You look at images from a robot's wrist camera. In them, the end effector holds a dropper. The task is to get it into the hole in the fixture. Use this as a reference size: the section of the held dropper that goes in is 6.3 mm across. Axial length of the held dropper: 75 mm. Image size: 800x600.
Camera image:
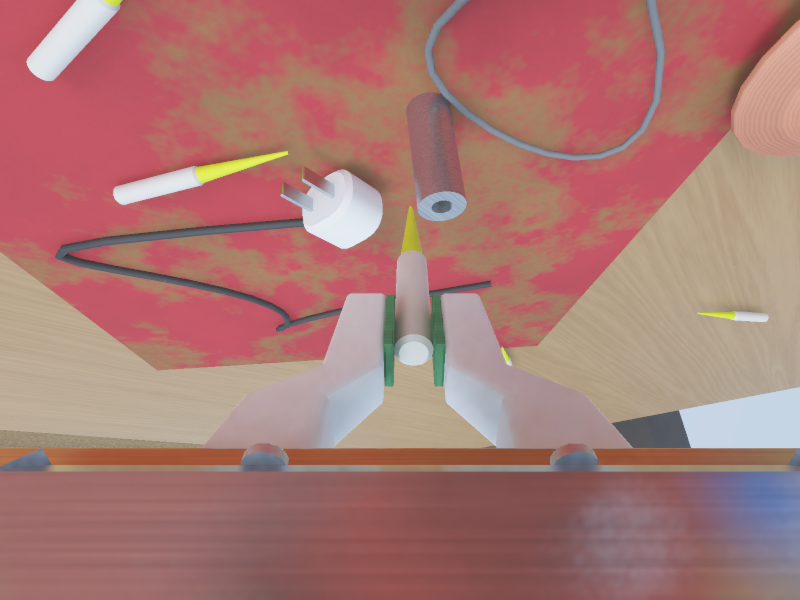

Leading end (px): (410, 207)
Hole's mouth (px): (442, 206)
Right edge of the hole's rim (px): (452, 205)
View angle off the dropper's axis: 21.4°
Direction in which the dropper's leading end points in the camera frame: [0.00, -0.54, 0.84]
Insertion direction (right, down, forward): [-0.09, -0.91, 0.41]
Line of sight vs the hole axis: 54.9°
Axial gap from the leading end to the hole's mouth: 2 mm
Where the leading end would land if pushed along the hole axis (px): (410, 203)

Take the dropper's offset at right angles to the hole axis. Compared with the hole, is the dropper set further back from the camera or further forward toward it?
Further forward

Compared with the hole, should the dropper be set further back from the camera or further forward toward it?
Further back

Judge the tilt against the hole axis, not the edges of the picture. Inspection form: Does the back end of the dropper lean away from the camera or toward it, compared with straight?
The back end leans 33.3° toward the camera.

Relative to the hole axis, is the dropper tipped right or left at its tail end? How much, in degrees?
Left, 0.7°
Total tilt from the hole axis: 33.3°
